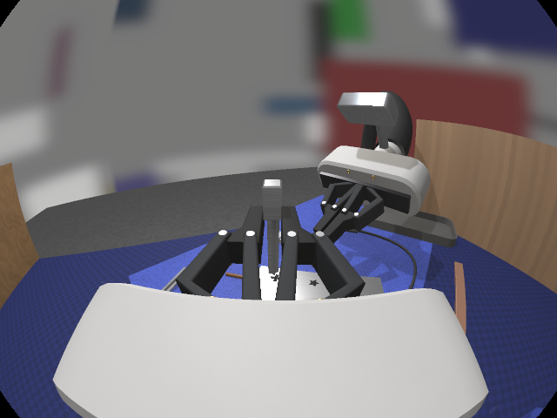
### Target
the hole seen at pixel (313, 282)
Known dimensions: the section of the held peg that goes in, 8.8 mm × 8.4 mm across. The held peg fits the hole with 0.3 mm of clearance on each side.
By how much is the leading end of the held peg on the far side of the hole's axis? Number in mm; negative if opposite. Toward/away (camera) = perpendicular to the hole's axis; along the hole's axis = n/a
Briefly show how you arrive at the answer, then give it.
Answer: Leading end at [273, 271], hole at [313, 282]
Gap along the axis ≈ 18.8 mm
Pushed straight in, it lands at [273, 287]
Its miss has a component of 6.2 px nearer to the camera
Scale that way ≈ 0.73 px/mm
Offset = 6.2 / 0.73 = 8.5 mm
Answer: -8.5
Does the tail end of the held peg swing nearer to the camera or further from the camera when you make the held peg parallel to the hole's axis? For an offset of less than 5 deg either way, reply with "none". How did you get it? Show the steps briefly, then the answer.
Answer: Leading end at [273, 271]
50 mm back along its center line: [272, 223]
If it were straight, that would be at [271, 217]
The difference has a component of 5.0 px nearer to the camera
At about 0.61 px/mm, that's 5.0 / 0.61 = 8.2 mm
Its tail end leans asin(8.2 / 50) = 9° that way, so its leading end points further from the camera
Answer: further
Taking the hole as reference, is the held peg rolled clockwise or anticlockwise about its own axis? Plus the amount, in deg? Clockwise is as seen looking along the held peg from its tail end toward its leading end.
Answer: Hard to tell from this view: somewhere between 6 deg clockwise and 32 deg anticlockwise. I'd look again from closer, or from another side.
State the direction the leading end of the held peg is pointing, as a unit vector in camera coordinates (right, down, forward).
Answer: [-0.01, 0.86, 0.52]
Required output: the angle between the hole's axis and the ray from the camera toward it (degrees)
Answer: 49 deg
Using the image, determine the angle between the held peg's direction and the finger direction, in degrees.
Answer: 90 deg
